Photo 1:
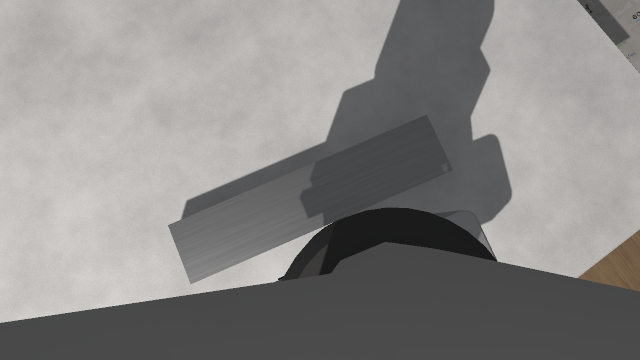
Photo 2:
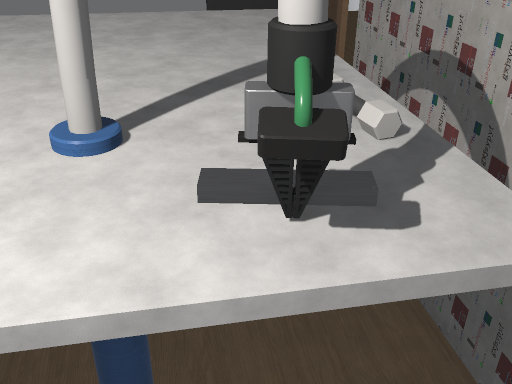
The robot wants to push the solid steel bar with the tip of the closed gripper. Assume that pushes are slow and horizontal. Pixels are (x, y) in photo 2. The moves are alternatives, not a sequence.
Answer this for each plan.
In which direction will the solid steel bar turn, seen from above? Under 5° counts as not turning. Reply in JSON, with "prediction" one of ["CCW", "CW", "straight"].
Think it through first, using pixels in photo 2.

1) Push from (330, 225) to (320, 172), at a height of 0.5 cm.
Center of mass: (286, 186)
Looking along the push, its line passes 4.1 cm right of the center of mass.
Pushing on the right turns it counterclockwise.
Answer: {"prediction": "CCW"}

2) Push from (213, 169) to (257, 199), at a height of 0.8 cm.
Center of mass: (286, 186)
Looking along the push, its line passes 4.0 cm right of the center of mass.
Pushing on the right turns it counterclockwise.
Answer: {"prediction": "CCW"}
